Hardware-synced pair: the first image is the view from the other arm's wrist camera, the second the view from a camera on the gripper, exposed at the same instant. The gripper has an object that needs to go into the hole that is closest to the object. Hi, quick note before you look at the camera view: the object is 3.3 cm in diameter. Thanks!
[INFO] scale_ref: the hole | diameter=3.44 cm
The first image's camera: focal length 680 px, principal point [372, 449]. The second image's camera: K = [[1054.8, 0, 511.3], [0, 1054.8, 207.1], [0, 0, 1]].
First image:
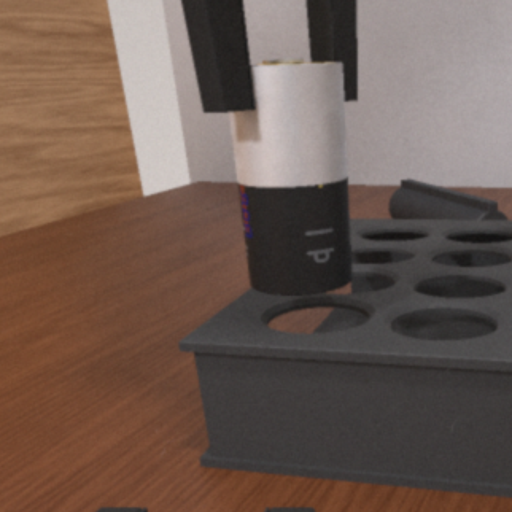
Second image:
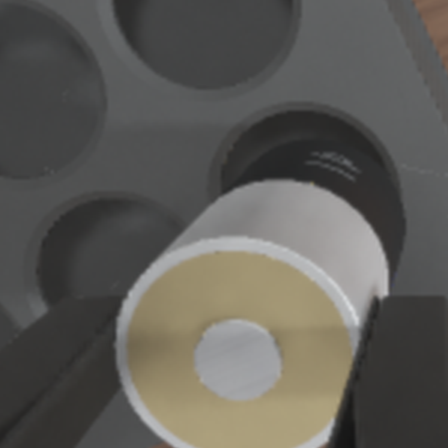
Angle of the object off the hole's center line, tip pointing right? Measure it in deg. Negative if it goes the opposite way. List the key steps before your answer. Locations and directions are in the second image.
Tip at [317, 224]
50 mm back along its center line: [258, 326]
If it were straight, that would be at [258, 326]
The difference has a component of 0.0 px right
At about 7.08 px/mm, that's 0.0 / 7.08 = 0.0 mm
Its tail end leans asin(0.0 / 50) = 0° that way
=> 0
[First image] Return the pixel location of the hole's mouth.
[318, 313]
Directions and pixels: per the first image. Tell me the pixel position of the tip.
[301, 281]
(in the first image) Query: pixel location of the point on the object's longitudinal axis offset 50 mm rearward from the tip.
[287, 108]
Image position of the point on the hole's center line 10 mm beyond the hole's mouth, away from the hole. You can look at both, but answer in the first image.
[316, 284]
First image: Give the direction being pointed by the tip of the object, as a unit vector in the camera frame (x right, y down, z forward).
[0.03, 0.87, 0.49]
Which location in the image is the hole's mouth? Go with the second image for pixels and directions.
[304, 197]
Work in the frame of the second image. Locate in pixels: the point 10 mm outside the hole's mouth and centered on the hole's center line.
[294, 211]
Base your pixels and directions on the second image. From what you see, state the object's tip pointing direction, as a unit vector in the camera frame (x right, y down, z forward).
[-0.01, -0.27, 0.96]
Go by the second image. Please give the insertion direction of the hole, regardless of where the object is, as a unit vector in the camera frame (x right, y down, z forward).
[-0.01, -0.27, 0.96]
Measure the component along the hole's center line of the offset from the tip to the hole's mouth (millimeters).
11.7 mm
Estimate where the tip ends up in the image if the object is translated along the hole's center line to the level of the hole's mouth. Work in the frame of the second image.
[327, 207]
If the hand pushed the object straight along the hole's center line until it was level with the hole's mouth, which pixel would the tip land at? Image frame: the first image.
[304, 316]
